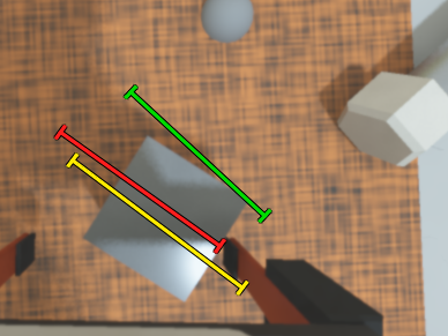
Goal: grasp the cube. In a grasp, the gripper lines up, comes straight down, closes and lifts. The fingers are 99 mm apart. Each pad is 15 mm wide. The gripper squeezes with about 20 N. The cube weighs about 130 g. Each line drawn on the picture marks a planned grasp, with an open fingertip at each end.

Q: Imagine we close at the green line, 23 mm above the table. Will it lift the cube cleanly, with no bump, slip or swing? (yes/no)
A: no
